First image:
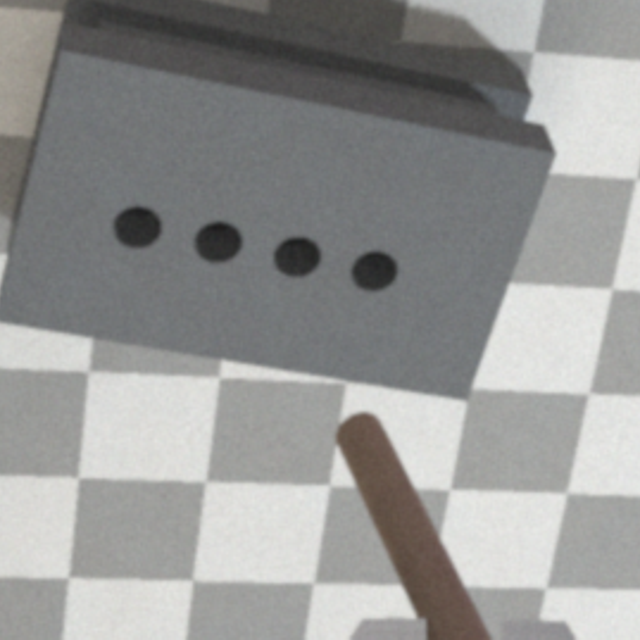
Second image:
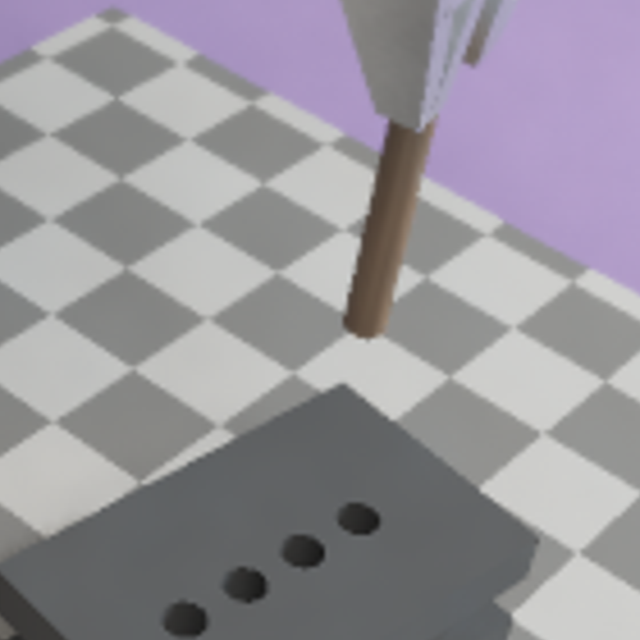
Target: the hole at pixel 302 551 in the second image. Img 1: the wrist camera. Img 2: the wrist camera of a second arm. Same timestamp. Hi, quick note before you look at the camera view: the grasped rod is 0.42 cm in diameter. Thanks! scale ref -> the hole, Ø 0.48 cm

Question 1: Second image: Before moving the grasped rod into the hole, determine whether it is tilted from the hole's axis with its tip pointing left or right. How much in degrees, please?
Left, 2°
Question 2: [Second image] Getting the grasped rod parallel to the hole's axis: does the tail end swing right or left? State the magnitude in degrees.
Left, 2°
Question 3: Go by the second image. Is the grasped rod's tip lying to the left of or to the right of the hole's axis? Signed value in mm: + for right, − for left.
+1.6
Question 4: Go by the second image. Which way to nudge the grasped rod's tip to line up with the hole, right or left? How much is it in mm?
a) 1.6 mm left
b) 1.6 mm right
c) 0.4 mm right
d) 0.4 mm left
a
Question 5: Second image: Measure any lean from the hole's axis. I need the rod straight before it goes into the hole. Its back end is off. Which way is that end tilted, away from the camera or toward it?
Away from the camera.
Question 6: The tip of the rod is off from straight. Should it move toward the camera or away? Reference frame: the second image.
away
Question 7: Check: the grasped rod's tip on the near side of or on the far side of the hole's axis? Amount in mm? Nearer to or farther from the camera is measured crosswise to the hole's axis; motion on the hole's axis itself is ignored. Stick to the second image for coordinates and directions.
Far side, 3.1 mm
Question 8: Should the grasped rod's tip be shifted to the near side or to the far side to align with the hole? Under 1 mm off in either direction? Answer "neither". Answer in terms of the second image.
Near side
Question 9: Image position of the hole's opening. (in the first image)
(297, 257)
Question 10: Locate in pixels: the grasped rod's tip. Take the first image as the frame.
(357, 429)
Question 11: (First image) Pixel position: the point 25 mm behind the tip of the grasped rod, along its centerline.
(451, 624)
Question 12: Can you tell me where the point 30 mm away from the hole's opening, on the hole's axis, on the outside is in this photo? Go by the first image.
(318, 449)
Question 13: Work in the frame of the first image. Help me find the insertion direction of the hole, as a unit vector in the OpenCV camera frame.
[-0.15, -0.38, 0.91]
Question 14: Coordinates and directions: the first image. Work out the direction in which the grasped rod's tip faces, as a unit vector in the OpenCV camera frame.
[-0.33, -0.32, 0.89]
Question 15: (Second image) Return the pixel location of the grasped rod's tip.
(362, 331)
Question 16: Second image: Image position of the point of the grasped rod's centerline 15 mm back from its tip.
(397, 186)
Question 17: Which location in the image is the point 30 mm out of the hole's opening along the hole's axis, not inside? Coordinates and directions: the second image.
(346, 328)
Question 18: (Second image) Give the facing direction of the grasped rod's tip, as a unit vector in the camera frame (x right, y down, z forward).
[-0.14, 0.82, 0.56]
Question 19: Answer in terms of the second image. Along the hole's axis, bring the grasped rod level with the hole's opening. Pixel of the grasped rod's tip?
(321, 533)
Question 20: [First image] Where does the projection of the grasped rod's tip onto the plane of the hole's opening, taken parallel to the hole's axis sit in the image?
(332, 256)
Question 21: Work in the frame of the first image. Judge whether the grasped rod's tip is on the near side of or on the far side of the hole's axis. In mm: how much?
Far side, 0.6 mm
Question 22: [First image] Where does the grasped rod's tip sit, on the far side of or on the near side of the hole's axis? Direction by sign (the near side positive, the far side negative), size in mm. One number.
-0.6
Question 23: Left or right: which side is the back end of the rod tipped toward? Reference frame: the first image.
Right
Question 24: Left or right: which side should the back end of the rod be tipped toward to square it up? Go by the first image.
Left
